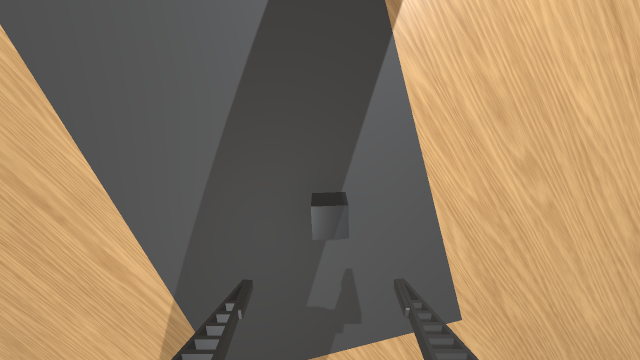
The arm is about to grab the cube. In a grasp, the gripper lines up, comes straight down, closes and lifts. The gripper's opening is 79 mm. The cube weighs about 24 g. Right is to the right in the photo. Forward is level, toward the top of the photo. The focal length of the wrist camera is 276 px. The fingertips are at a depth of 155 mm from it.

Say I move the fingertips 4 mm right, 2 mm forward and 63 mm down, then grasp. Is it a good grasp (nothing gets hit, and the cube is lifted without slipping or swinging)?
No

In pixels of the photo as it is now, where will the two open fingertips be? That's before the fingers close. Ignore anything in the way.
[277, 227] and [379, 226]

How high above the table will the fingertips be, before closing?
38 mm

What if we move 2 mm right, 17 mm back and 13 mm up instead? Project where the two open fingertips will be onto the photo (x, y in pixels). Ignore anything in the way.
[254, 325] and [401, 325]
